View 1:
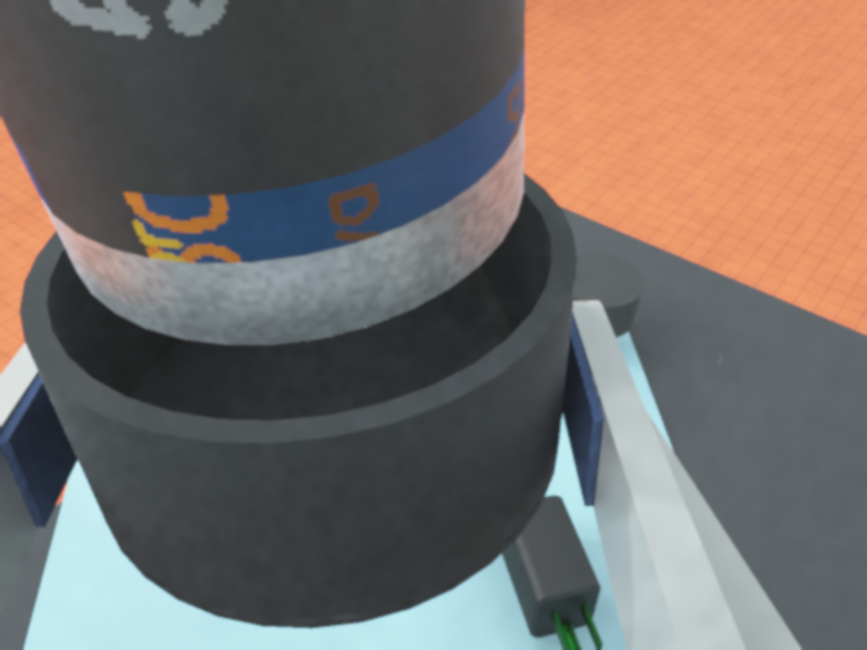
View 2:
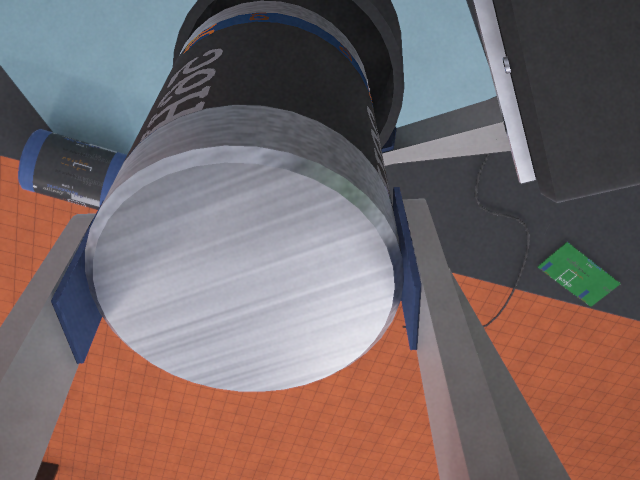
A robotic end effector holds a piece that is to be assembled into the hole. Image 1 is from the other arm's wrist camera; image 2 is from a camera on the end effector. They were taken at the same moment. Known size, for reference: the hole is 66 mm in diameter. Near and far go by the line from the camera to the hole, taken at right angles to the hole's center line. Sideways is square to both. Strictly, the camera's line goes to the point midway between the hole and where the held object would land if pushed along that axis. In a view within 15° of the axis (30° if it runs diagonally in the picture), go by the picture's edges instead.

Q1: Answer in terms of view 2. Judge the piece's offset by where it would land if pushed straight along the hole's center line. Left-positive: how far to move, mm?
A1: -3.3 mm
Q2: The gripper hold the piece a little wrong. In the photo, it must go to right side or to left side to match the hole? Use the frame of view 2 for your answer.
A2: Right side
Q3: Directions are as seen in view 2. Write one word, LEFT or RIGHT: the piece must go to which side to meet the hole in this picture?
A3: RIGHT
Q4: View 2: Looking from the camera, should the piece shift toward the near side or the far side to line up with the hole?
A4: Near side
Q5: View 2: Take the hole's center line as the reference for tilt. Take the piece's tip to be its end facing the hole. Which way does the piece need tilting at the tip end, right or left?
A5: Right
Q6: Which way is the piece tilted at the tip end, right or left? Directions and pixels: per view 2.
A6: Left
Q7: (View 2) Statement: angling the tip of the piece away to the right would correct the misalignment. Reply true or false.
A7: true
